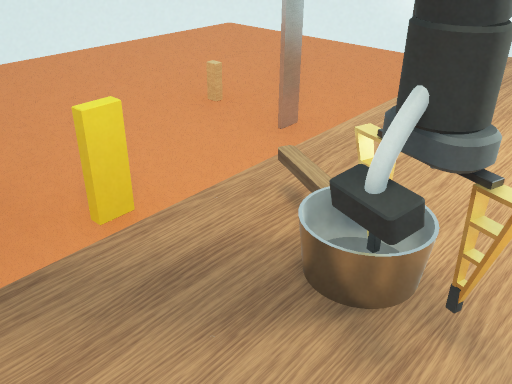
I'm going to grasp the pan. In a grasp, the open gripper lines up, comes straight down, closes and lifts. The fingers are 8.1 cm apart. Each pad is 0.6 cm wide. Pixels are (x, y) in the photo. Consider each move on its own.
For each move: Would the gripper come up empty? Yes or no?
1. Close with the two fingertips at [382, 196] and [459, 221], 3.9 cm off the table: Yes
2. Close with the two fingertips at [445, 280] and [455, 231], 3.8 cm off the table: Yes
